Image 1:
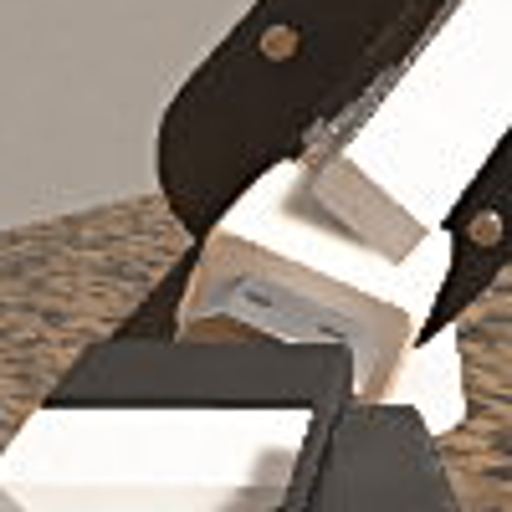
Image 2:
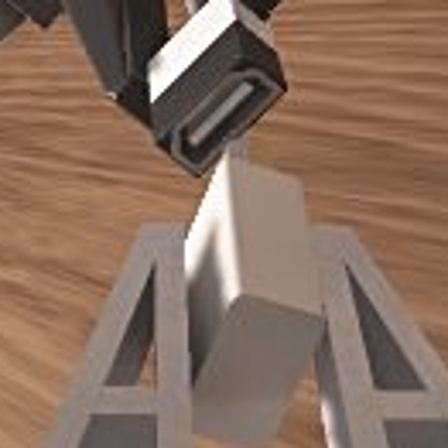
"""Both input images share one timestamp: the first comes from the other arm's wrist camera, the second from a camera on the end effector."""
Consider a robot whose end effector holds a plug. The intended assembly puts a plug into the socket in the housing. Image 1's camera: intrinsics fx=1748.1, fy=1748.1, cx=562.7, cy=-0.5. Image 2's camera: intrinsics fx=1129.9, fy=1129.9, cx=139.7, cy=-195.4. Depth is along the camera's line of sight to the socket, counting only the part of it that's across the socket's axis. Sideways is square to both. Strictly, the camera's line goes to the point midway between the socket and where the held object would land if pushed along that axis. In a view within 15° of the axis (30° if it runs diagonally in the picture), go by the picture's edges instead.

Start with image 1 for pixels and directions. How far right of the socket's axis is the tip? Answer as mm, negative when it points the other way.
2.0

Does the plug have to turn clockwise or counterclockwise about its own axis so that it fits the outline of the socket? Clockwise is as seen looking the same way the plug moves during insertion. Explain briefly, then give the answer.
Across its tip, its midline runs from [184, 323] to [357, 400]
Matched to the socket, that would run from [177, 359] to [365, 365]
So it's rolled about 23° counterclockwise
Answer: clockwise

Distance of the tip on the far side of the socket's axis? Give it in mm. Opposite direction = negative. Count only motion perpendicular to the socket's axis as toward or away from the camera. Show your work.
Image 1: tip at [271, 362], socket at [221, 399]
Image 2: tip at [230, 180], socket at [220, 117]
Let g be the gap along the axis, d the offset away from image 1's camera, and s the offset to the right in image 1
s ≈ 2.0 mm
In image 1 it looks 3.9 mm out along the axis: 0.42 g - 0.91 d + 0.02 s = 3.9
In image 2 it looks 7.5 mm out along the axis: 0.51 g + 0.37 d + 0.78 s = 7.5
Solving: g = 11.0 mm, d = 0.8 mm
Answer: 0.8

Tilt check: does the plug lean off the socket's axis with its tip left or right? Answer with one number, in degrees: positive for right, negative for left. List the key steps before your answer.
Tip at [271, 362]
30 mm back along its center line: [347, 243]
If it were straight, that would be at [328, 240]
The difference has a component of 18.0 px right
At about 11.05 px/mm, that's 18.0 / 11.05 = 1.6 mm
Its rear end leans asin(1.6 / 30) = 3° that way, so its tip points left
Answer: -3
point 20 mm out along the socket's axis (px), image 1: [272, 300]
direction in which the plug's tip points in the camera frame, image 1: [-0.07, 0.15, -0.99]
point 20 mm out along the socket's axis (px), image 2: [235, 208]
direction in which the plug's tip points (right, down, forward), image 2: [0.01, -0.30, 0.95]
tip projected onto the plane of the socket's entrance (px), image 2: [222, 131]
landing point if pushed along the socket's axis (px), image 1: [242, 422]

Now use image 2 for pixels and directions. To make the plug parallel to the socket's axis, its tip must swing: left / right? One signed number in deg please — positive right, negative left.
-2

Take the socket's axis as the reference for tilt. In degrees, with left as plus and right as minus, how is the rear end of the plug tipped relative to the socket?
+2°

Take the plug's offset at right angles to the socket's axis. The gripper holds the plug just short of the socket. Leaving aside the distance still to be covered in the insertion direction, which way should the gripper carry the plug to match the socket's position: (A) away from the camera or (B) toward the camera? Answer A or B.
B

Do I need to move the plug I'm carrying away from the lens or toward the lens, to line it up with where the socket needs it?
I need to move it toward the lens.
